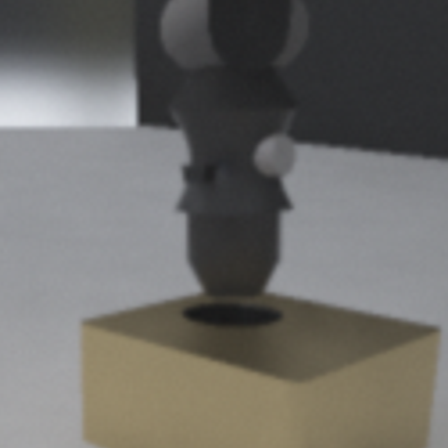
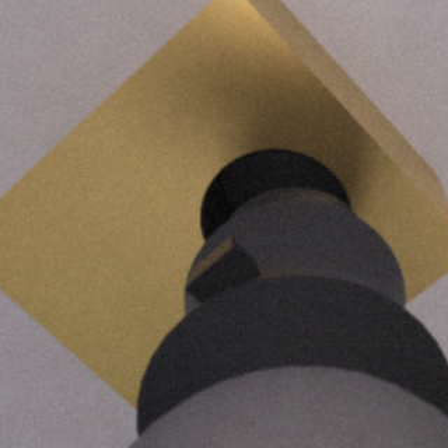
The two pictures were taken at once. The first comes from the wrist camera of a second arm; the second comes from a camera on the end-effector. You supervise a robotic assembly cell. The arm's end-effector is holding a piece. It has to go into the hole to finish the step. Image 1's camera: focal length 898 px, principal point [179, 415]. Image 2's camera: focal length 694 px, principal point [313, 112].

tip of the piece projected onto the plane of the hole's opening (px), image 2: [294, 224]
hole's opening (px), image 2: [276, 221]
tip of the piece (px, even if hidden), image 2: [293, 236]
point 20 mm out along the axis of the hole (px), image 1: [234, 248]
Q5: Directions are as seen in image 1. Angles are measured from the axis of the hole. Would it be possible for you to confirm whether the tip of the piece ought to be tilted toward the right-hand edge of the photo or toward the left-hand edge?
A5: It ought to be tilted toward the left-hand edge.
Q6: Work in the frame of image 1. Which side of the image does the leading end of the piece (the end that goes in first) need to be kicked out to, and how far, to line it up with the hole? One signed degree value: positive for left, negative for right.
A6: 2°
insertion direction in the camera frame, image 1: [-0.01, 0.94, 0.35]
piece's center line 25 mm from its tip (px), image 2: [295, 302]
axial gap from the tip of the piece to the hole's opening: 5.6 mm
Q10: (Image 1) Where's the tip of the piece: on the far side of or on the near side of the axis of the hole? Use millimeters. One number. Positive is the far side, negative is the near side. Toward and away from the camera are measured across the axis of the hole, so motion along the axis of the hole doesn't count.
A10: 3.9
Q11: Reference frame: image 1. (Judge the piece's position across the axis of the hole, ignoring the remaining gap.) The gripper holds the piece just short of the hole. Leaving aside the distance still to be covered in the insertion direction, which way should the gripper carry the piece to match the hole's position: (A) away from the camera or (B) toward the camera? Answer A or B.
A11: B
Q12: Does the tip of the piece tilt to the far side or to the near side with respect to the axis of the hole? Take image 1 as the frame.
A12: near side
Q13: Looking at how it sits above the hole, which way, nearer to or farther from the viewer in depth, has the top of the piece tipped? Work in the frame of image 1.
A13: Away from the viewer
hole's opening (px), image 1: [232, 314]
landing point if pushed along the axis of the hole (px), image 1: [233, 310]
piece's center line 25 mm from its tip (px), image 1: [233, 210]
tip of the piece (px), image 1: [233, 293]
